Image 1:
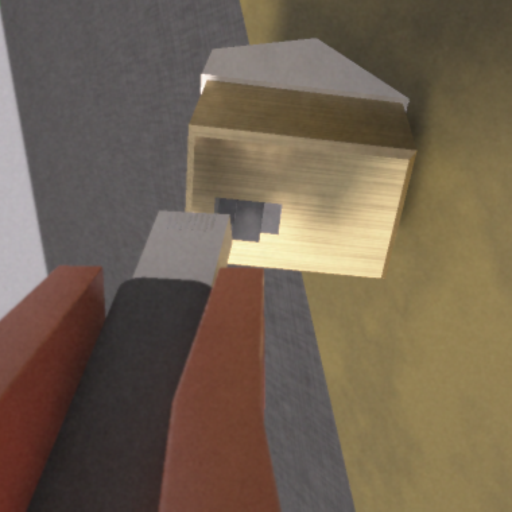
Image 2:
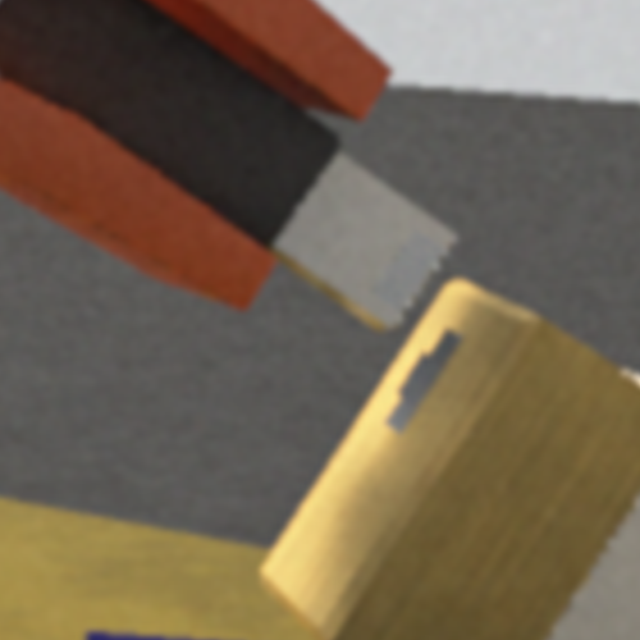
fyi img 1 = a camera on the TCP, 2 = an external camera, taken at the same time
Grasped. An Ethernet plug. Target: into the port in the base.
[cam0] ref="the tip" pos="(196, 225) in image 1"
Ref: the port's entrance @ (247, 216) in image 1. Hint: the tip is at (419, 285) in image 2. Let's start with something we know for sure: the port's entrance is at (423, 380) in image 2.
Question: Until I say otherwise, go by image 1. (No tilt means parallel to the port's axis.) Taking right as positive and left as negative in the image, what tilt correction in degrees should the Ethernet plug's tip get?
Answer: -2°
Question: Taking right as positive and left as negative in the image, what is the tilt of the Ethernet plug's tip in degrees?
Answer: 2°
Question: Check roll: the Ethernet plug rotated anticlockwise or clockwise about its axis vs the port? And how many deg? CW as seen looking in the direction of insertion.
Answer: anticlockwise, 7°
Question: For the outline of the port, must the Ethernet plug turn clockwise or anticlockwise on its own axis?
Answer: clockwise
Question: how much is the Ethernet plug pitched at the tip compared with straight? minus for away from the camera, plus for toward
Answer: +9°
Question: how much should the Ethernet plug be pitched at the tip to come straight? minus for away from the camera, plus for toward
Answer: -9°
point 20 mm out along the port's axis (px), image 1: (233, 300)
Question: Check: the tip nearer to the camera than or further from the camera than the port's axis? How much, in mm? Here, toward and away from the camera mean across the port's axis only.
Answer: nearer, 1.1 mm
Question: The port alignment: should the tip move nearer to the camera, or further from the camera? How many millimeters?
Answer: further, 1.1 mm
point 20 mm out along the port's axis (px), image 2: (263, 277)
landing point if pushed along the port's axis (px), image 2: (471, 318)
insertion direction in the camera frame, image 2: [0.84, 0.53, 0.12]
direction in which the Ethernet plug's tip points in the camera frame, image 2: [0.81, 0.58, -0.03]
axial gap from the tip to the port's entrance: 6.4 mm
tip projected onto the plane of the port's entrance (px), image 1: (203, 202)
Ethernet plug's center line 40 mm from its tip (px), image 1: (112, 494)
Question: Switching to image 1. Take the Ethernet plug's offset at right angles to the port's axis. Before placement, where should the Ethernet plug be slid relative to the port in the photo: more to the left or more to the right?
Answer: It should be slid more to the right.
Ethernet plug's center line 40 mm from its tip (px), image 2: (98, 57)
